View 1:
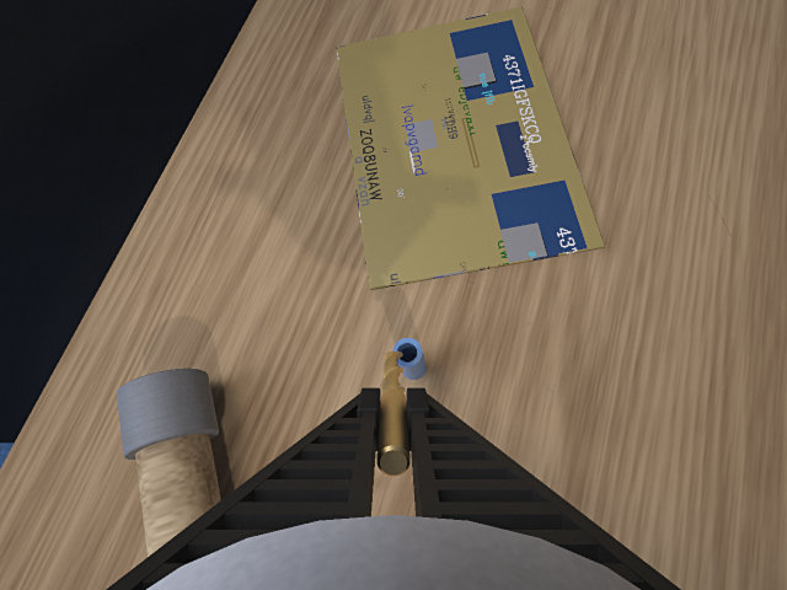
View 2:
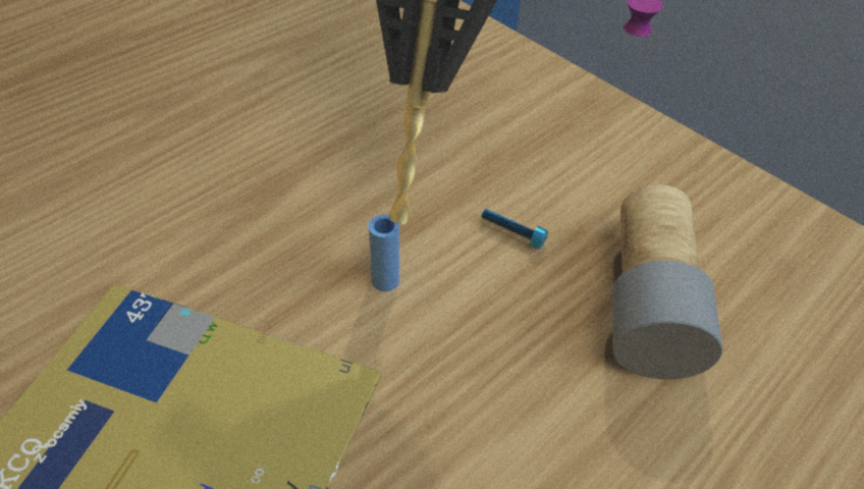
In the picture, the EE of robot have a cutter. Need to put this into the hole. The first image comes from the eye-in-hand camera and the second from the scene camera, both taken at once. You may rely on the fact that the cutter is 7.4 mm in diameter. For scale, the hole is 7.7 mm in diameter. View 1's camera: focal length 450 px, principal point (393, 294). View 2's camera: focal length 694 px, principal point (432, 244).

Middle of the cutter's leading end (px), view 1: (393, 355)
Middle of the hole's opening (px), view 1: (407, 352)
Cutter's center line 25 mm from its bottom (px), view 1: (393, 377)
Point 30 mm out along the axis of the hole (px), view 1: (399, 333)
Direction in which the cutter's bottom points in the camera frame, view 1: [0.00, -0.17, 0.99]
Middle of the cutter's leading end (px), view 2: (398, 221)
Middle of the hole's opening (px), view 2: (383, 225)
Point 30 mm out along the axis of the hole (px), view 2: (382, 167)
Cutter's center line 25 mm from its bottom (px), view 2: (408, 157)
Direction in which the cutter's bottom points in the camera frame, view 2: [-0.16, 0.93, 0.34]
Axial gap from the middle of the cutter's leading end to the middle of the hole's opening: 3.3 mm
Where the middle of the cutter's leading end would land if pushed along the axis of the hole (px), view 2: (398, 227)
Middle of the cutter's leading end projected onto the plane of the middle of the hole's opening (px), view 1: (394, 356)
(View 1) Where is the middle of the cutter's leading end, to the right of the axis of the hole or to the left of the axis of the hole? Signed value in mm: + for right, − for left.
-5.2
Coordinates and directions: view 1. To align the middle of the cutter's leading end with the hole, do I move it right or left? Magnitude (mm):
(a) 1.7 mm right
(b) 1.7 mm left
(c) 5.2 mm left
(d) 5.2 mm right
d
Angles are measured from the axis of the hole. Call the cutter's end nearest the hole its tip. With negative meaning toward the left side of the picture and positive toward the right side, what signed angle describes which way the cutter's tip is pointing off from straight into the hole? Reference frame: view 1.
-6°
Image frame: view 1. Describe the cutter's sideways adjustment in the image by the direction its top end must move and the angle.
Left, 6°
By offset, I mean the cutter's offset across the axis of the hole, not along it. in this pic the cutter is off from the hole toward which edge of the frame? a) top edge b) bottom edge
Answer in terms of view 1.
b
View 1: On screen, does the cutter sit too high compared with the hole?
No
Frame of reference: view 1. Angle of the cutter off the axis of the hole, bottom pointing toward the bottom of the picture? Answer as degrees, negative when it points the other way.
-29
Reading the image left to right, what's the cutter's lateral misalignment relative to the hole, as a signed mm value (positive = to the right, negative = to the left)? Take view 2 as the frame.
+5.4 mm
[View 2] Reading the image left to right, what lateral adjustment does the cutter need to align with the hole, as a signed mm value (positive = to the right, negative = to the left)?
-5.4 mm
